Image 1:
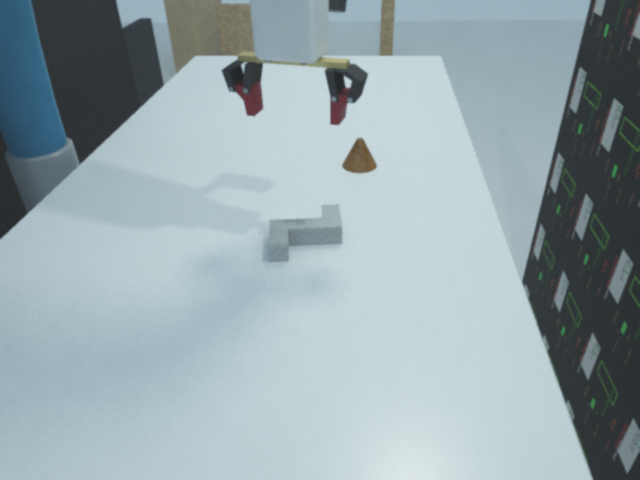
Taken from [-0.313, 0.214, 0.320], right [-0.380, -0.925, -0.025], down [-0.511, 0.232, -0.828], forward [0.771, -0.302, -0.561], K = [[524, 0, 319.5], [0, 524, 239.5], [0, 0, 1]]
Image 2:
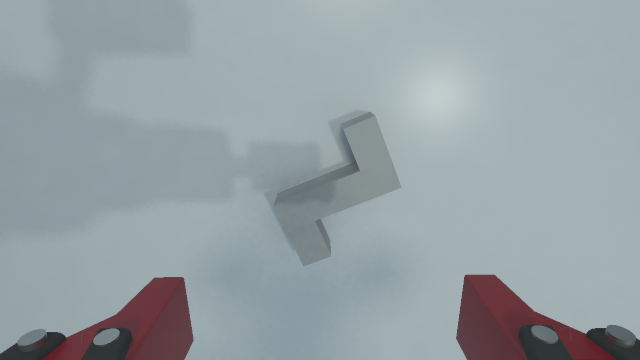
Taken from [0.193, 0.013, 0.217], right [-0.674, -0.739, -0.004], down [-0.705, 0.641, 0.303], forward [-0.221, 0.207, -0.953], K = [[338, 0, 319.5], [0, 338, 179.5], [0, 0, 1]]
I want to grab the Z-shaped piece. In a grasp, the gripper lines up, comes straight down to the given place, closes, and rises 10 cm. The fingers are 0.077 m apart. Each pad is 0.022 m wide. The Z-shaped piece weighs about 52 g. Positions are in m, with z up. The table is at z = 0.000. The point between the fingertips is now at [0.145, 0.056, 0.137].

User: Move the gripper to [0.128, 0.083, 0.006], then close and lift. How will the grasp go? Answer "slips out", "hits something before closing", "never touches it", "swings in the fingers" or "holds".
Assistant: holds

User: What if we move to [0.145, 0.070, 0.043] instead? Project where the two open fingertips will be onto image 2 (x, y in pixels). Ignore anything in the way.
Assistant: [235, 211] and [373, 210]

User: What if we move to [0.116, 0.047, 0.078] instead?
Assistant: [295, 252] and [461, 250]
